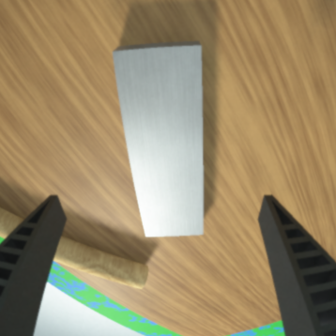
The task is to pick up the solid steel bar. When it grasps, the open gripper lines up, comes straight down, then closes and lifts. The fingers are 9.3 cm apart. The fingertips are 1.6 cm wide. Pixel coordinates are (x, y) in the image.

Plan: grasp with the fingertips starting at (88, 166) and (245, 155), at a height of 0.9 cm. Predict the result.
It's held firmly, and lifts cleanly.
